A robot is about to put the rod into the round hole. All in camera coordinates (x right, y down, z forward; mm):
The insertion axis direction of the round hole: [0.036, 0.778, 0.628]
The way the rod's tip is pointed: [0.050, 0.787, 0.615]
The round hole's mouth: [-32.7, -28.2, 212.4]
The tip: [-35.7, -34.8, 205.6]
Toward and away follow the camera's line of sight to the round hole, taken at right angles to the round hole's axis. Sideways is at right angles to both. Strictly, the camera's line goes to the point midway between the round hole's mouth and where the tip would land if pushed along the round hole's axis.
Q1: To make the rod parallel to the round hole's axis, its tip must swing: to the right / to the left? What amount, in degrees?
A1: 0.6° left

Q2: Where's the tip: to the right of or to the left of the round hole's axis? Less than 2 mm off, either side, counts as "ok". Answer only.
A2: Left

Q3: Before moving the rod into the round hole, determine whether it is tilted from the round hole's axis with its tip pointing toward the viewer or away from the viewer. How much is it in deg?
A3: 1.1° toward

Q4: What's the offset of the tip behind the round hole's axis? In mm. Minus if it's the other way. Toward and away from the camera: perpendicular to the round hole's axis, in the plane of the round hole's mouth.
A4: -0.6
